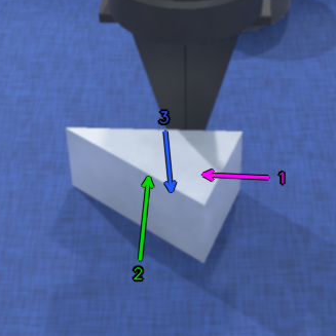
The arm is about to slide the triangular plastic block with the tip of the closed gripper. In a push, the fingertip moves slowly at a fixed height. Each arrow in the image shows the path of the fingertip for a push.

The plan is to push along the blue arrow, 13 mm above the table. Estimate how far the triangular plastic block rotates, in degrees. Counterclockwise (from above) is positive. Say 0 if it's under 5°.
0
